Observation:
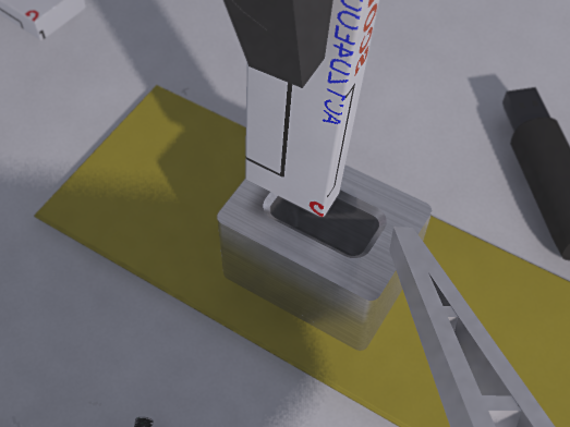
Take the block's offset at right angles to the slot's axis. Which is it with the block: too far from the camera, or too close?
Too far from the camera, 3.1 mm.

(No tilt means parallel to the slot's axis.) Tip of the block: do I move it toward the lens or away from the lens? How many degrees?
Toward the lens, 4°

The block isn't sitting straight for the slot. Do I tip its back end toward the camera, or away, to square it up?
Away

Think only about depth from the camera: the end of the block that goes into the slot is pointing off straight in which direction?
Away from the camera

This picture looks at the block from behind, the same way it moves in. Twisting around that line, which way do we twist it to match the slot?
Clockwise.

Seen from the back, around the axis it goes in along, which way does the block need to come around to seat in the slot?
Clockwise

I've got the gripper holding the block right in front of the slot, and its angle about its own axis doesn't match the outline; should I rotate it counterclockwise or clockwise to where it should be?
Rotate it 2° clockwise.

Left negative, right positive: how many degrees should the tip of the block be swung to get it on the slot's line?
2°

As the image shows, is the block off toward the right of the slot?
No
